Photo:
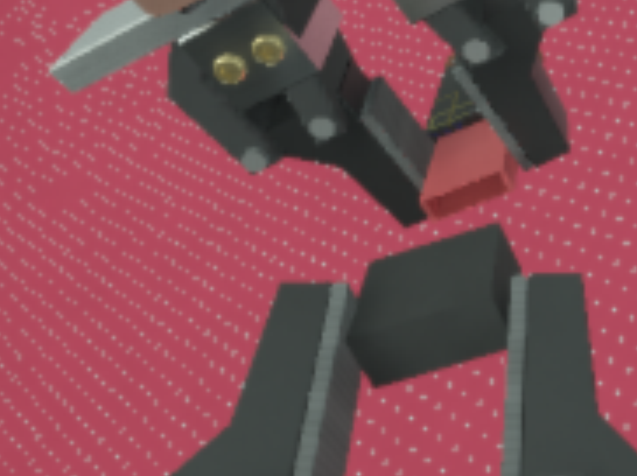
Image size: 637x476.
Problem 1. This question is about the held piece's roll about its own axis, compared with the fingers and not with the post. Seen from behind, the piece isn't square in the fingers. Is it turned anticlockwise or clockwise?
anticlockwise
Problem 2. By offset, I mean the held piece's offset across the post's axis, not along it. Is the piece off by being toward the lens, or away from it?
Toward the lens, 1.6 mm.
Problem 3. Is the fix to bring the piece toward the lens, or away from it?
Away from the lens, 1.6 mm.
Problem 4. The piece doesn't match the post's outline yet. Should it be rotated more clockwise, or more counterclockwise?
It should be rotated more counterclockwise.
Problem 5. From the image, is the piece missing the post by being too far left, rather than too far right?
Yes
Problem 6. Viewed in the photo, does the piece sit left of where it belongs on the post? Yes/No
Yes
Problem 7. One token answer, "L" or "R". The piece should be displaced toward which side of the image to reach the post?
R
